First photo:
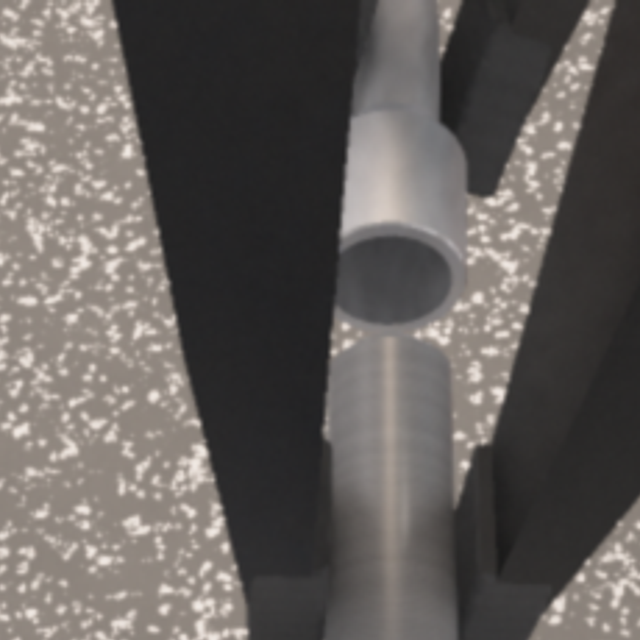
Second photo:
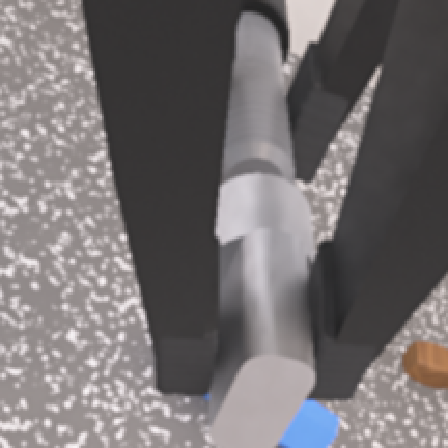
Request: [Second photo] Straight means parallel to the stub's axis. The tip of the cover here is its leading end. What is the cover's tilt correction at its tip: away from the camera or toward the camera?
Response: The tip needs 2° away from the camera.

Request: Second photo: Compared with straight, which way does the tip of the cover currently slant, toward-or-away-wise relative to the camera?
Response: Toward the camera

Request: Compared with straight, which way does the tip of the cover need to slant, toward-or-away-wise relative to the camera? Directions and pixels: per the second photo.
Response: Away from the camera

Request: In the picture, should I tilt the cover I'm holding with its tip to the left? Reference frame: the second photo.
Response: Yes
